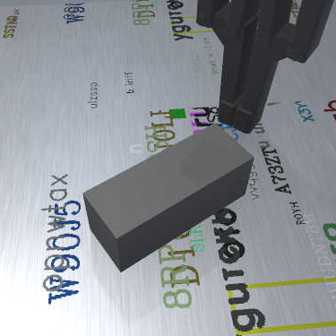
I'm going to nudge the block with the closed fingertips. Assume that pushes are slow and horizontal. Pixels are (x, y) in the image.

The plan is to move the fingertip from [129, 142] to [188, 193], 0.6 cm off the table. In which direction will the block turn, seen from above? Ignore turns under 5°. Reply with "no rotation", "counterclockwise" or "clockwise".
clockwise
